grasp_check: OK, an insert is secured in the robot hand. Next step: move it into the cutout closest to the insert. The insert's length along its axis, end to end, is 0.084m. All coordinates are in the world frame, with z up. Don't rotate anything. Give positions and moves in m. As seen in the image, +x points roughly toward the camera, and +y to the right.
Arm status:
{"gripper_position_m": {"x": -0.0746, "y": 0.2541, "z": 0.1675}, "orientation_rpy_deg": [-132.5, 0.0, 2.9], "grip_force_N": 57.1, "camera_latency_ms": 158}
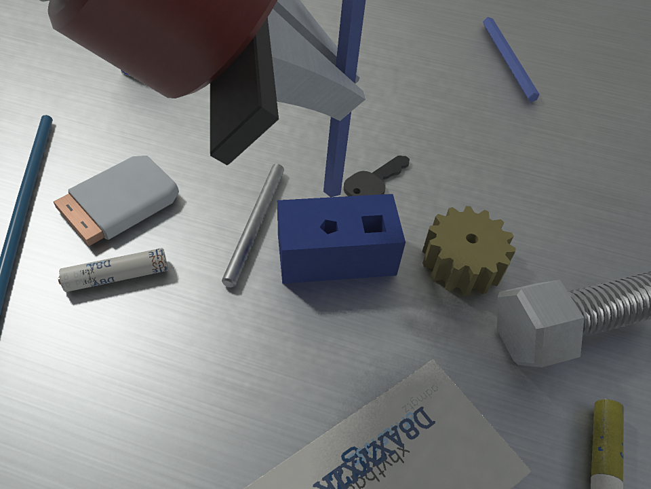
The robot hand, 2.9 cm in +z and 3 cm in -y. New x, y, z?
{"x": -0.0746, "y": 0.2241, "z": 0.1965}
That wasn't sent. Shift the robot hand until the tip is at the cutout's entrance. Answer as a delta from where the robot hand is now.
{"x": -0.0010, "y": 0.0003, "z": -0.0229}
